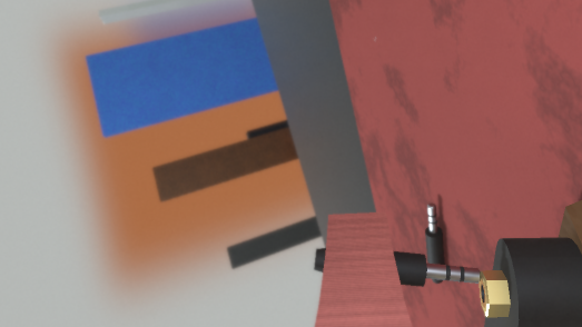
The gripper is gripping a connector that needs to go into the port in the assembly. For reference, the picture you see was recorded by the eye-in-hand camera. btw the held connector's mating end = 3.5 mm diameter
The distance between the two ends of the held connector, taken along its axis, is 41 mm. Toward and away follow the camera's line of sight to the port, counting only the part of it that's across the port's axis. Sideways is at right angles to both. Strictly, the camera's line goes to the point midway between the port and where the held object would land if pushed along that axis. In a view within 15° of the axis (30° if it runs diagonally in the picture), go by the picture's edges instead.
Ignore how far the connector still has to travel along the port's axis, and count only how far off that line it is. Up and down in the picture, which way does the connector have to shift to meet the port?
Down
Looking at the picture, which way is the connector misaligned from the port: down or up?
Up
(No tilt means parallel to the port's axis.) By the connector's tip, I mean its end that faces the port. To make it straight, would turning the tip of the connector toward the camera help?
Yes
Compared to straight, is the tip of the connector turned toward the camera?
No
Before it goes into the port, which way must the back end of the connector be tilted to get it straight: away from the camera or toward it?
The back end must be tilted 7° away from the camera.
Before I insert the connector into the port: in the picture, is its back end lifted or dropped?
Lifted
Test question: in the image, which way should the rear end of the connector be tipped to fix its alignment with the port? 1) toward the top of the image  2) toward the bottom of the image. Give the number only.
2
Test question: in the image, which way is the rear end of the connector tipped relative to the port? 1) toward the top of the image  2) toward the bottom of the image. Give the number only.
1
